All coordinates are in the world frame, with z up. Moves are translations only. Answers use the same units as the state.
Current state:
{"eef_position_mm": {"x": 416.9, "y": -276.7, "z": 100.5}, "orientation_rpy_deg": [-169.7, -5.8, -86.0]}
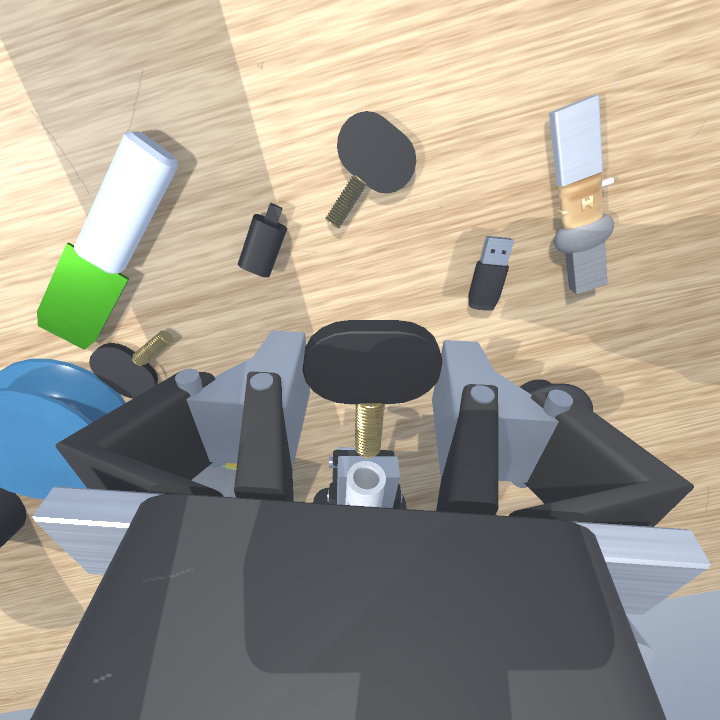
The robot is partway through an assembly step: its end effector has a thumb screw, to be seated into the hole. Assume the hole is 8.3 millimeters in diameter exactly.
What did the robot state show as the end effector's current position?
{"x": 416.9, "y": -276.7, "z": 100.5}
